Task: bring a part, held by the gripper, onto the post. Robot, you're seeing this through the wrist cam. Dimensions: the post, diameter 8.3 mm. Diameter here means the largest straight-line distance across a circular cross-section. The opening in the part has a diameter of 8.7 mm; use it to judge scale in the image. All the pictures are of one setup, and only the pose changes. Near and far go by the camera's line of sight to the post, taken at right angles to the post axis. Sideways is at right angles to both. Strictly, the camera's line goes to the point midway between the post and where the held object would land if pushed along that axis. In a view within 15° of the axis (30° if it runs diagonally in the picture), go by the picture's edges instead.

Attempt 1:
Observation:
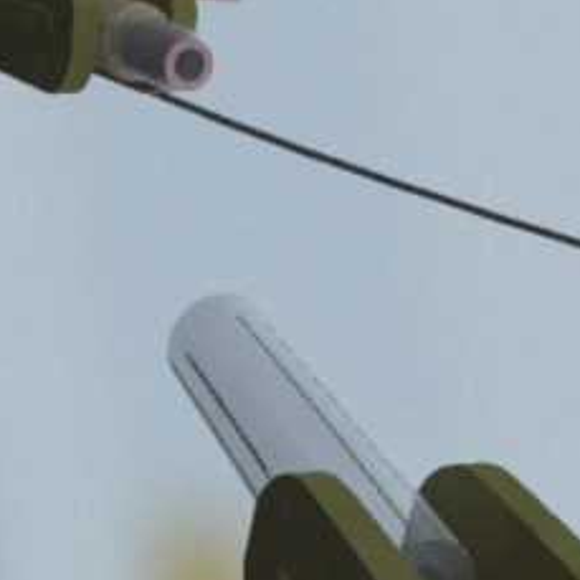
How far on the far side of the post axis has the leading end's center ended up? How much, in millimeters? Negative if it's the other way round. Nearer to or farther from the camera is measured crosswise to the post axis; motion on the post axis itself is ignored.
+20.8

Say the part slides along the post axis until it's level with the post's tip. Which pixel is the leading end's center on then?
[191, 318]

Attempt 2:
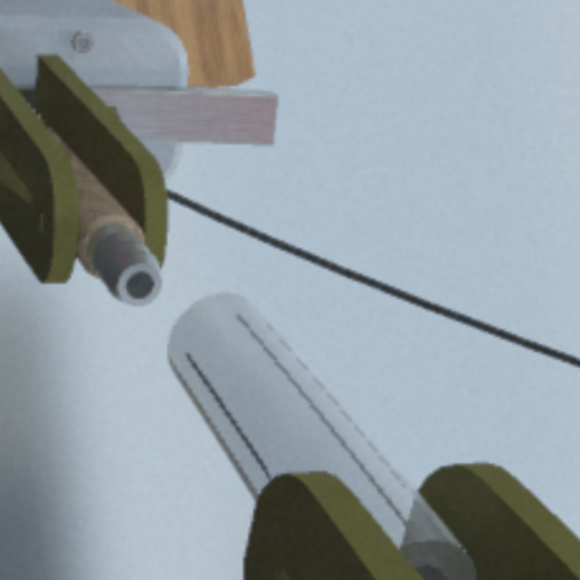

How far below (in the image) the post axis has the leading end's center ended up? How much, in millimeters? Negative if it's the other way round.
-0.2

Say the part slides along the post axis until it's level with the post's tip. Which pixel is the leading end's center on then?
[170, 284]

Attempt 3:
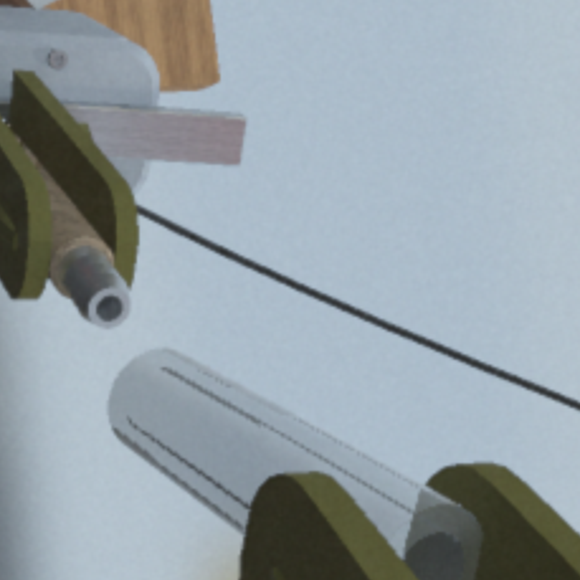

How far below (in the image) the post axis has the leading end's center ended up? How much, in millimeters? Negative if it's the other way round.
+1.1

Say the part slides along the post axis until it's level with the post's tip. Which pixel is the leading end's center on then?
[100, 315]

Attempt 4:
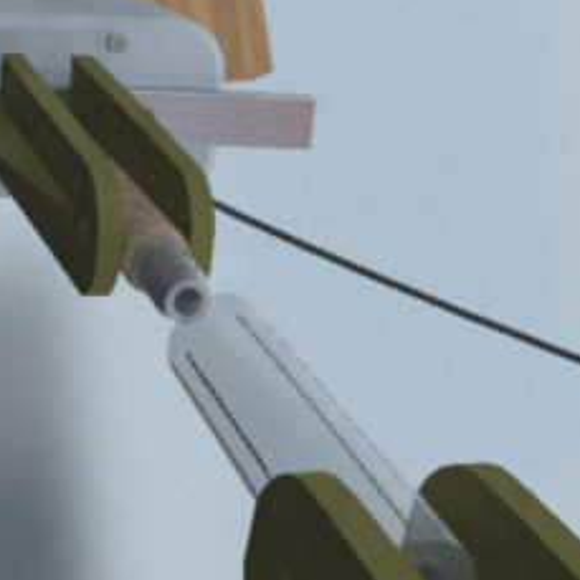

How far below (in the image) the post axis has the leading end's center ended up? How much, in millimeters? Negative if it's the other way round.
+0.1

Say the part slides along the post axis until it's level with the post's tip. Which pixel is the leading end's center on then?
[187, 302]

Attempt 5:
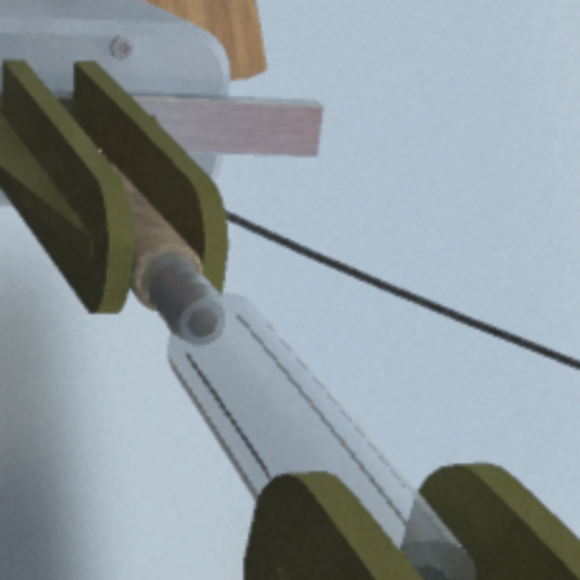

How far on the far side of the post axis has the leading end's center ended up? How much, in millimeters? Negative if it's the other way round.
0.0

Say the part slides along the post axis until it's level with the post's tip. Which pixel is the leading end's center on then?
[202, 323]

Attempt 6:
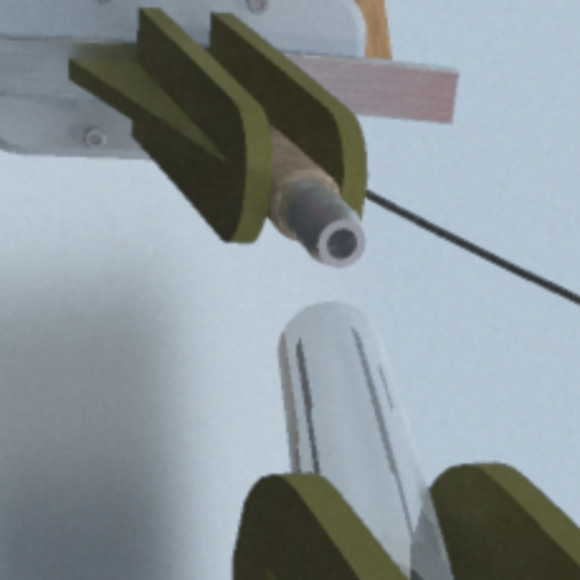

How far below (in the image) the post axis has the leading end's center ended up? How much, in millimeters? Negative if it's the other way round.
+13.1

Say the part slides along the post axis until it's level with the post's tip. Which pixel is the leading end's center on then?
[321, 338]

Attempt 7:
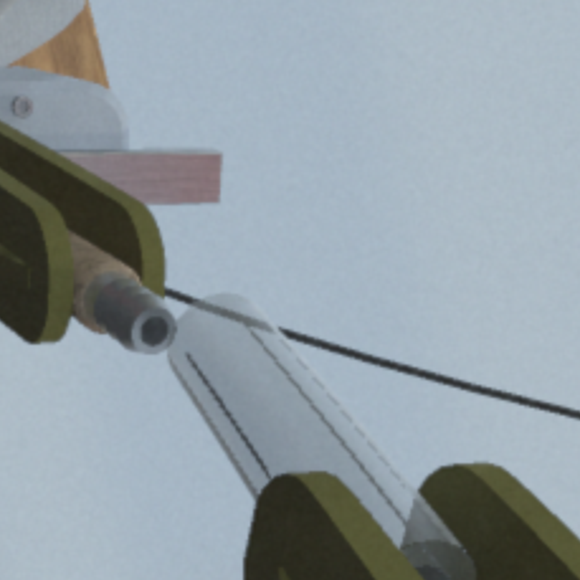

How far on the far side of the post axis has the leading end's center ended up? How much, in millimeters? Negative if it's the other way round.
+3.9

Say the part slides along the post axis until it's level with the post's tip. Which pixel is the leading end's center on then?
[189, 323]

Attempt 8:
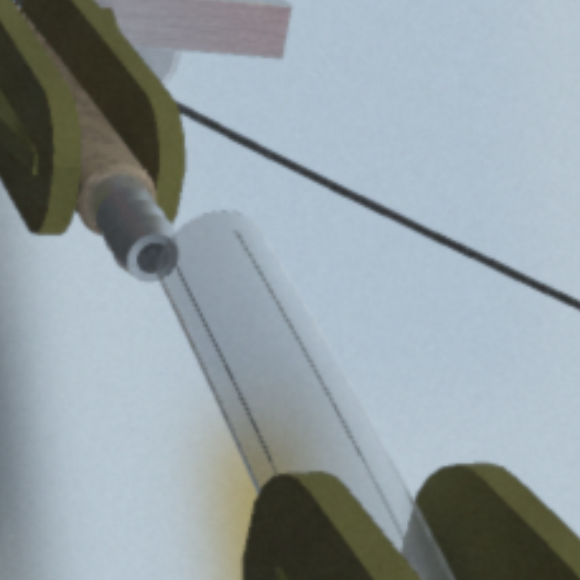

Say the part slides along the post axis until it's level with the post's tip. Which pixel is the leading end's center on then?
[205, 249]
